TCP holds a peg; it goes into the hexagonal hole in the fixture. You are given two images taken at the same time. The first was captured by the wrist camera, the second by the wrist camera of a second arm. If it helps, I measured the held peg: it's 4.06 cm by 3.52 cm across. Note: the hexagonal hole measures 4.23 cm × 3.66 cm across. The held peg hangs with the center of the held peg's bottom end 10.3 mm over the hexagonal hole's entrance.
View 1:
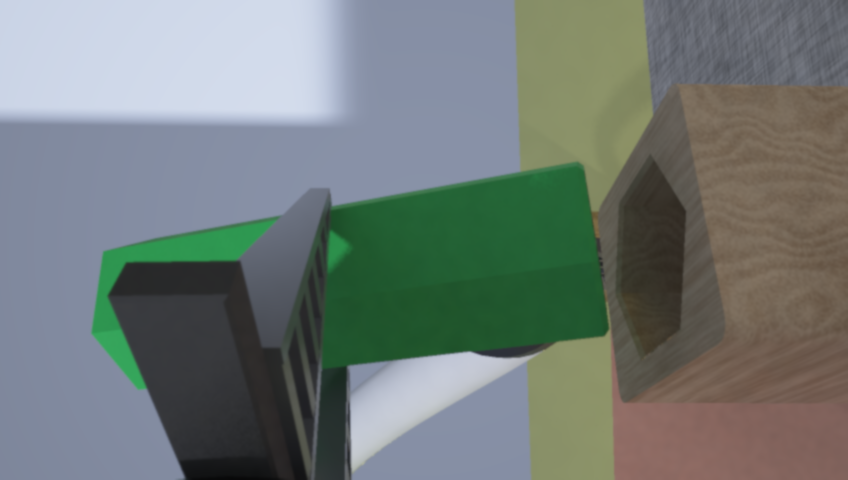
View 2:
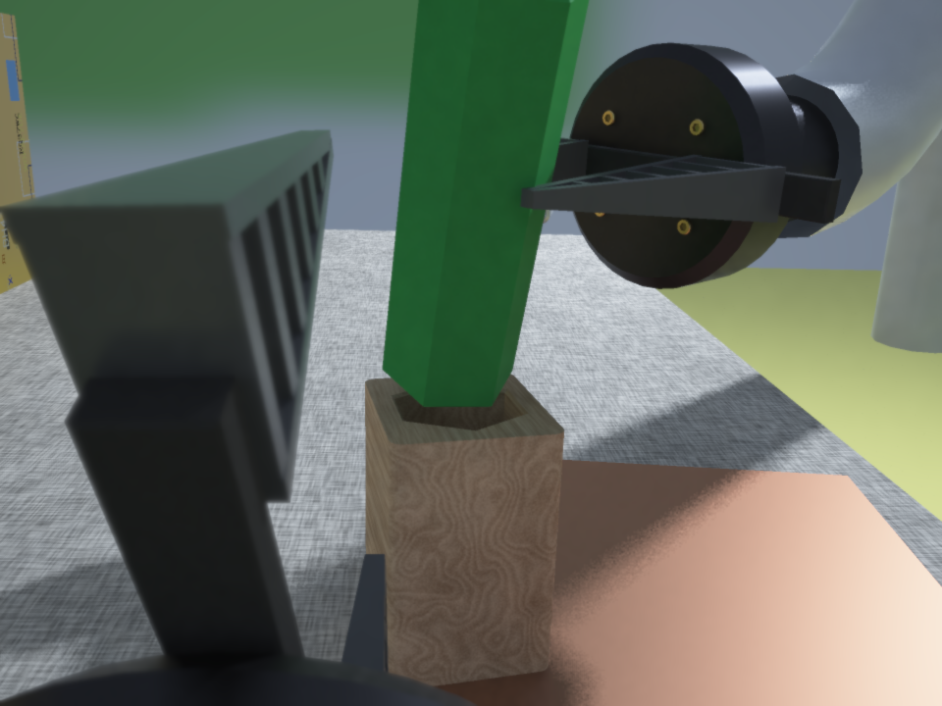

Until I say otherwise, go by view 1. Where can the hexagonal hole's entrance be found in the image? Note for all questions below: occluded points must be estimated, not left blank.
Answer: (645, 258)
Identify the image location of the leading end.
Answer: (596, 243)
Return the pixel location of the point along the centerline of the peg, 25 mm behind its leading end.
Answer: (482, 260)
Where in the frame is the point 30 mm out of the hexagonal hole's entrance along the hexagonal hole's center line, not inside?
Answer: (505, 257)
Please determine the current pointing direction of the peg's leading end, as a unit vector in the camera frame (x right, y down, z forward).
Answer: [0.95, -0.15, -0.25]
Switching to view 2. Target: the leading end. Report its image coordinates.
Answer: (447, 373)
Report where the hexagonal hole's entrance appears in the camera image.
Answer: (458, 404)
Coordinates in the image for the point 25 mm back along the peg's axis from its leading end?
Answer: (458, 303)
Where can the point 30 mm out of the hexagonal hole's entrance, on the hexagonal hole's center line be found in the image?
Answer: (460, 310)
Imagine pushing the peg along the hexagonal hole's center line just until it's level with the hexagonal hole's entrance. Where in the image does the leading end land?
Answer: (447, 404)
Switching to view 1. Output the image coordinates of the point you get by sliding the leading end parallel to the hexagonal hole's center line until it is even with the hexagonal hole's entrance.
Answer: (643, 243)
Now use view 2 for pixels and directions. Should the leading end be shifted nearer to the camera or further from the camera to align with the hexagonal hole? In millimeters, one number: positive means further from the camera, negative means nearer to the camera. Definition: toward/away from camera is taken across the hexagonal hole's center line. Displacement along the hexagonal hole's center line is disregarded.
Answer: 0.7
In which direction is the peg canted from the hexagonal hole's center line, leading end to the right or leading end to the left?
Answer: left
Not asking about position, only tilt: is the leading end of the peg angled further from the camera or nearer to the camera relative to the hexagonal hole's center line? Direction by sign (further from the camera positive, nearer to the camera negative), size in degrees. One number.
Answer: 18
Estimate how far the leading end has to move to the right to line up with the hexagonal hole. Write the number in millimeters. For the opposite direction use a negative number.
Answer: 3.4
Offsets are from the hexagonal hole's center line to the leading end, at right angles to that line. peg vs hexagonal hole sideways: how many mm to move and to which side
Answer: 3.4 mm, right
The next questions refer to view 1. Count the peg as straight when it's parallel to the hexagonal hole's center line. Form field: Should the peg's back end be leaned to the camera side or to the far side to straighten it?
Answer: The back end should be leaned 17° to the camera side.
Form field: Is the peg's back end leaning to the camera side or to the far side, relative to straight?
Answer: The back end leans 17° to the far side.
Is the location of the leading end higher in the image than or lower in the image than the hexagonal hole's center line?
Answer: higher
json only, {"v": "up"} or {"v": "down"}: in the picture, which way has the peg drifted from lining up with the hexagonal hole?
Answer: {"v": "up"}
